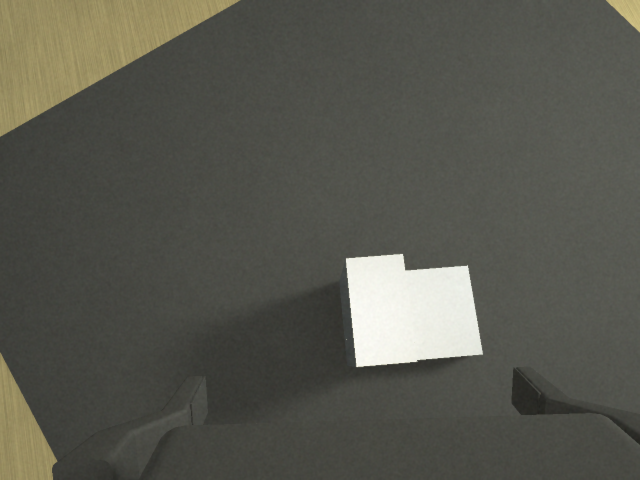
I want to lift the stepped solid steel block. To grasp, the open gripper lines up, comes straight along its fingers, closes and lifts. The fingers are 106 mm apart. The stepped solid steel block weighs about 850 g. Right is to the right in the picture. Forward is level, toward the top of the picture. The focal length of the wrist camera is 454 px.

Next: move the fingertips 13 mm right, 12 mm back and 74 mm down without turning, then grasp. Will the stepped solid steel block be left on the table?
Yes

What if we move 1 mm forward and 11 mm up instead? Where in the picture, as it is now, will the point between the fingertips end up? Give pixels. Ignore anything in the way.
(363, 387)

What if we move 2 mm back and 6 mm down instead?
(358, 394)

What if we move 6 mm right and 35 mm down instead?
(367, 384)

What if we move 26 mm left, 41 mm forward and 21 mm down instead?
(289, 282)
